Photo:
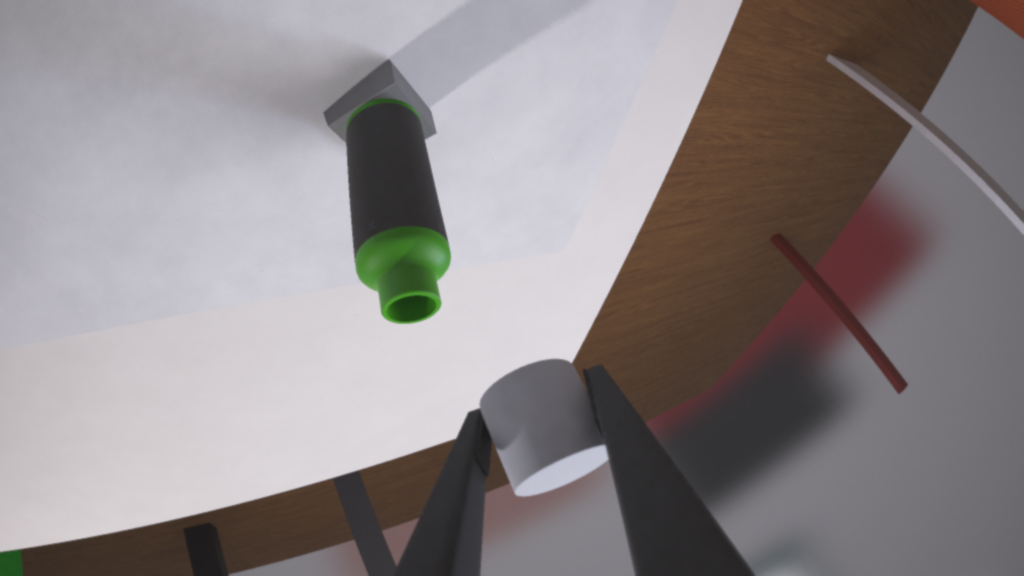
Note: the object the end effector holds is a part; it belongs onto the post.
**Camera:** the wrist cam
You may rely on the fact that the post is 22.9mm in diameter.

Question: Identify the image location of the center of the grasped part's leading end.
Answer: (527, 388)
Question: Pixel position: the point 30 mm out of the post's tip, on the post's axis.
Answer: (426, 383)
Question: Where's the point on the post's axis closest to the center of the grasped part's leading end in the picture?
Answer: (436, 431)
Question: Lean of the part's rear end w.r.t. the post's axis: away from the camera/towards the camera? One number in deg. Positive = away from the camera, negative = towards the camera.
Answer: -6
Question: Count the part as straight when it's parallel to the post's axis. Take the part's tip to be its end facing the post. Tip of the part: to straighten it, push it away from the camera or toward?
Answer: Toward
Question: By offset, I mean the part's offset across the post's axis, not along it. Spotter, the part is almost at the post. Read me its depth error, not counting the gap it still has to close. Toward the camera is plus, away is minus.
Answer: +22 mm
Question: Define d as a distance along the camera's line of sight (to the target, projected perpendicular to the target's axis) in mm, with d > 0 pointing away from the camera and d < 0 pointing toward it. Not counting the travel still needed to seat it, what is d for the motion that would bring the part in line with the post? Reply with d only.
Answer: 22
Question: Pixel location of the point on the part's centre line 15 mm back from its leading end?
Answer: (547, 432)
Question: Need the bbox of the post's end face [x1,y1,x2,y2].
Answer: [382, 292, 440, 324]
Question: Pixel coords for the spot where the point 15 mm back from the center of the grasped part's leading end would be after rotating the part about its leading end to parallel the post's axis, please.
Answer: (541, 436)
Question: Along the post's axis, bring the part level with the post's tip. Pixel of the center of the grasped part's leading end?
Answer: (488, 257)
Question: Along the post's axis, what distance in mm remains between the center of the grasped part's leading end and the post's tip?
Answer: 47 mm
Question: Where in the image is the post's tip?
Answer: (411, 309)
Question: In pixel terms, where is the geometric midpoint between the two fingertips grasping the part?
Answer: (537, 396)
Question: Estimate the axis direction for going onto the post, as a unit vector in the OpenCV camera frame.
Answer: [-0.26, -0.83, 0.49]
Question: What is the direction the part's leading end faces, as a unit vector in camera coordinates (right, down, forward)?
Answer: [-0.37, -0.74, 0.57]
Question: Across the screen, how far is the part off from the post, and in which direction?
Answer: 30 mm to the right
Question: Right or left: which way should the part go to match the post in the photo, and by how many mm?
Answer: Left, 30 mm
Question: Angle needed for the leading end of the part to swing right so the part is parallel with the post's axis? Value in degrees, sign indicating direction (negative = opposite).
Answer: 7
